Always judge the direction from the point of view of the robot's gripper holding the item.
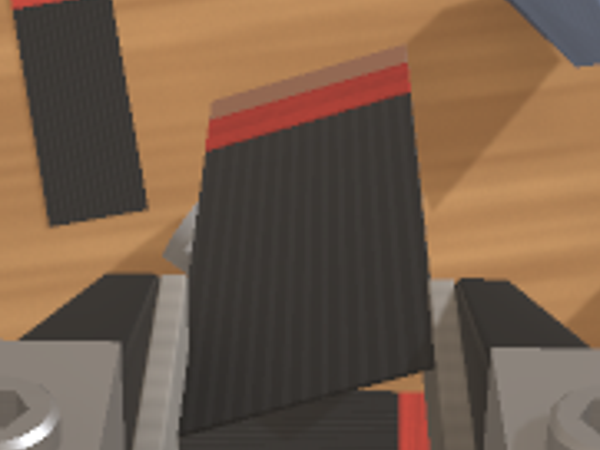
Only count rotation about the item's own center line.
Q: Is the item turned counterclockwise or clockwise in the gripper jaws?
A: counterclockwise
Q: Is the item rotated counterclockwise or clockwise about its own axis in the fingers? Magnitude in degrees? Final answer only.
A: 19° counterclockwise
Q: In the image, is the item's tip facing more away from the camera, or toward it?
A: away
